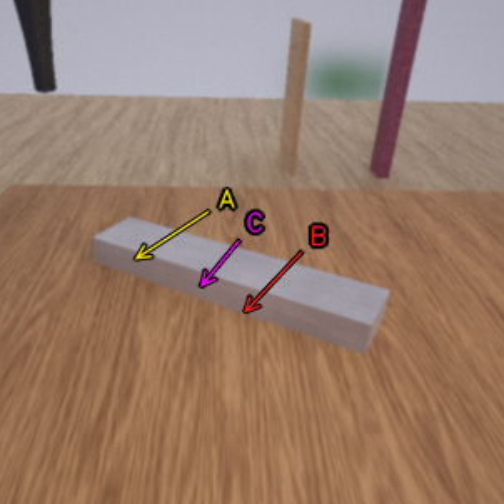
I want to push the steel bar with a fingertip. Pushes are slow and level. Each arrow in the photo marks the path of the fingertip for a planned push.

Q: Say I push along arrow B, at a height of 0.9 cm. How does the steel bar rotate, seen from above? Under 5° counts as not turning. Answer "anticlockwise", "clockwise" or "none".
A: clockwise
